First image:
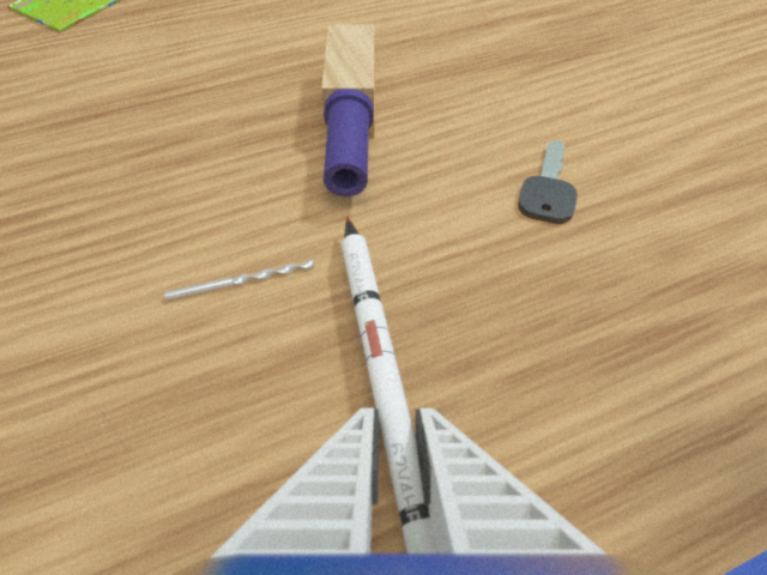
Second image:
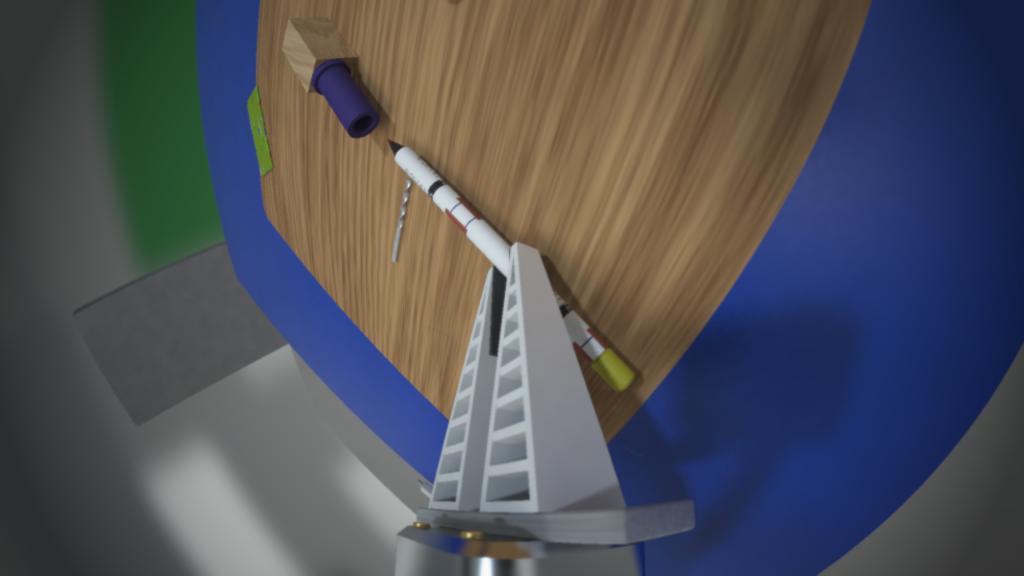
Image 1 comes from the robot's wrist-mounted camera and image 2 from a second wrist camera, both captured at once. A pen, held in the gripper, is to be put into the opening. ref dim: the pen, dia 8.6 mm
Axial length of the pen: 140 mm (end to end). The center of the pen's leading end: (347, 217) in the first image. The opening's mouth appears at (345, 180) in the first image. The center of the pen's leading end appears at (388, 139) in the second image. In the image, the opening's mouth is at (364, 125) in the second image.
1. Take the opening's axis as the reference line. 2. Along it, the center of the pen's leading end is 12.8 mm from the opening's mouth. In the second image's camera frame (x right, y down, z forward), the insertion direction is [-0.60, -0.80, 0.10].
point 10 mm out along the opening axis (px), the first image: (344, 200)
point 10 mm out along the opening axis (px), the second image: (373, 139)

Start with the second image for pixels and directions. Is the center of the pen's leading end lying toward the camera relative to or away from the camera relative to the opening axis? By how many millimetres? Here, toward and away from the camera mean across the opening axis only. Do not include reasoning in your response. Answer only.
away, 3.2 mm
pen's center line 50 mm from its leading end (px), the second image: (455, 207)
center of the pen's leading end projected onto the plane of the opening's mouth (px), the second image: (375, 122)

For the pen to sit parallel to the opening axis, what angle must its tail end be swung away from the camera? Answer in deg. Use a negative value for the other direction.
+10

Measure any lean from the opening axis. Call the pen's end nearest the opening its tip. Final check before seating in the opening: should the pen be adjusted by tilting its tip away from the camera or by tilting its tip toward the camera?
It should be adjusted by tilting its tip 10° toward the camera.
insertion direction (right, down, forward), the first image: [0.00, -0.81, 0.58]

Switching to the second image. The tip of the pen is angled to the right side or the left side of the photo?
It is angled to the left side.

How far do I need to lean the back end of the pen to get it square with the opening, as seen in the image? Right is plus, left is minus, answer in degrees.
-6°
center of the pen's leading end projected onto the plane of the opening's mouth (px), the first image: (348, 192)
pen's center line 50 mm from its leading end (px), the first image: (373, 329)
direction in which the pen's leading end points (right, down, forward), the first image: [-0.20, -0.78, 0.59]

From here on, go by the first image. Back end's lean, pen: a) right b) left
a

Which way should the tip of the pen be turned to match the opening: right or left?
Right
